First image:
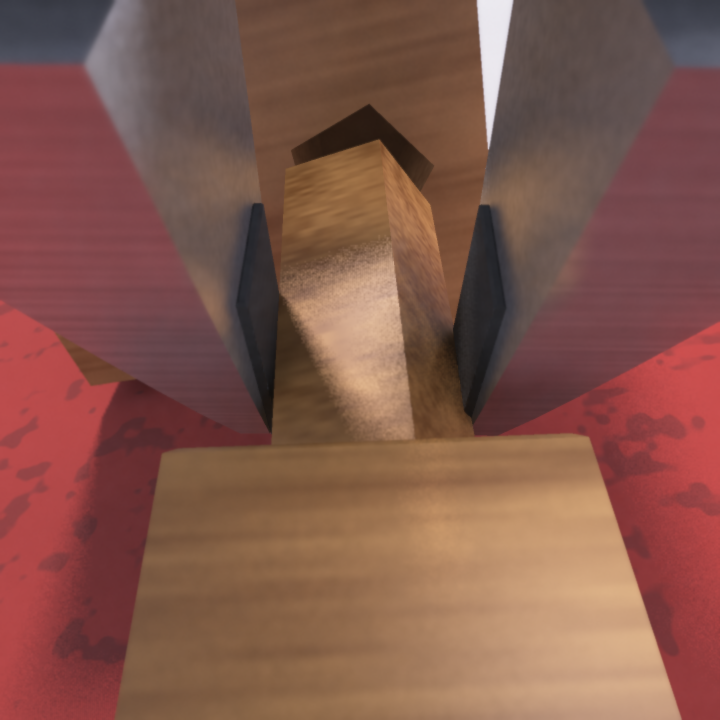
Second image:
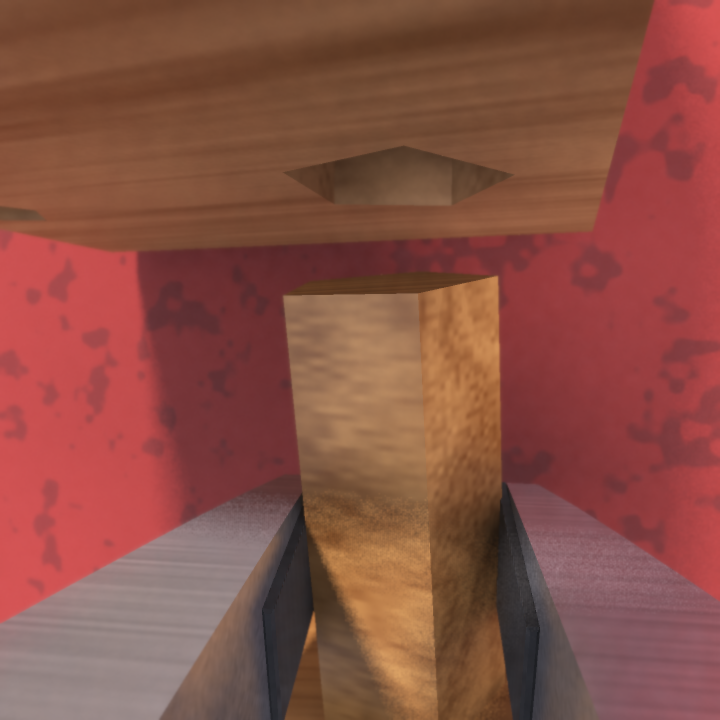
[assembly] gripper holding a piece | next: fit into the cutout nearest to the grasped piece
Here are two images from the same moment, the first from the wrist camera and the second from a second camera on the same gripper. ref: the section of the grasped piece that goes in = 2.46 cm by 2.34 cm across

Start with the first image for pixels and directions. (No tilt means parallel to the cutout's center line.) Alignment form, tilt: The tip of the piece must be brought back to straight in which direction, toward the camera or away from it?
The tip must be brought back 12° away from the camera.

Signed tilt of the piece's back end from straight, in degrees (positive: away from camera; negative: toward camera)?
+12°

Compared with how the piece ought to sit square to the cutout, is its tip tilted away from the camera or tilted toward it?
Toward it

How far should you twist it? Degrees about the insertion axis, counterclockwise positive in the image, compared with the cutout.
+12

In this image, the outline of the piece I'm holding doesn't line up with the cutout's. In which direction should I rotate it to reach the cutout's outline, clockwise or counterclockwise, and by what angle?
Counterclockwise, 12°.

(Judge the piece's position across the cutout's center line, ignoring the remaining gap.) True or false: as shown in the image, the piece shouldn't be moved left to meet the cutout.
True

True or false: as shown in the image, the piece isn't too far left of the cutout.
False

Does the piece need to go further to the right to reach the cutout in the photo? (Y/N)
Y

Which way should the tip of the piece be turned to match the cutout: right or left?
Right

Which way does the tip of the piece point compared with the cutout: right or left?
Left

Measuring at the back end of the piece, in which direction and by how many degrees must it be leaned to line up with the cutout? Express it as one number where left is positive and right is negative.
+4°
